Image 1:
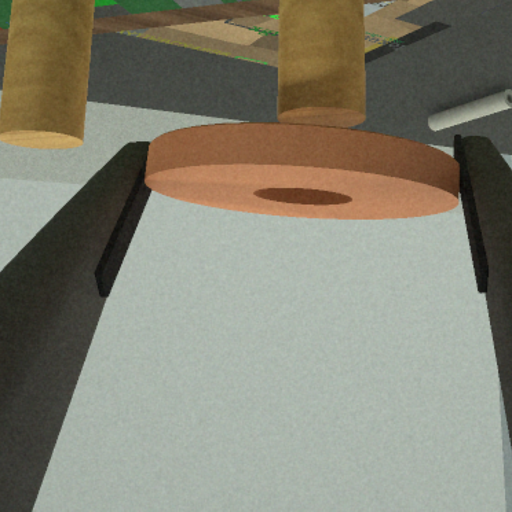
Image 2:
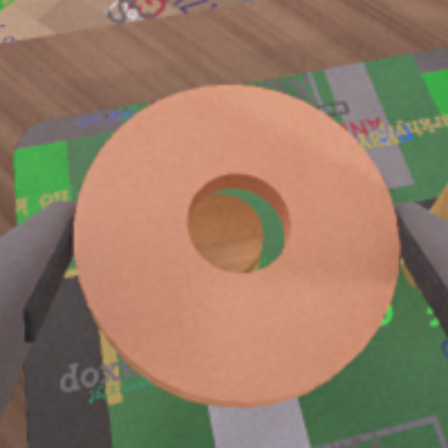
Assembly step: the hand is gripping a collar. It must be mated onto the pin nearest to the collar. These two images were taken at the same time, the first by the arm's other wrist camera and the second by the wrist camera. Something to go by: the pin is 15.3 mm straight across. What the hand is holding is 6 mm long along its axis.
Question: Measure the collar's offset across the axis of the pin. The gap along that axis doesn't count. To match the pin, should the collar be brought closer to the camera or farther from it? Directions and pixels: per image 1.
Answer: Farther

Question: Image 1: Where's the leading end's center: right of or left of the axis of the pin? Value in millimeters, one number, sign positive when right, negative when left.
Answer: -2.7
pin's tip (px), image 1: (321, 118)
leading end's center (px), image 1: (305, 161)
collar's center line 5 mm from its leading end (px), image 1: (303, 191)
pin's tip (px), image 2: (219, 234)
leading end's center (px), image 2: (235, 234)
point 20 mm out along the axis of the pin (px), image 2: (221, 186)
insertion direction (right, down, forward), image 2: [-0.02, 0.58, 0.81]
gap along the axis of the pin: 8.2 mm
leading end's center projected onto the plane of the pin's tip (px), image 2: (234, 252)
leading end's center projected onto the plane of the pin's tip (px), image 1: (305, 114)
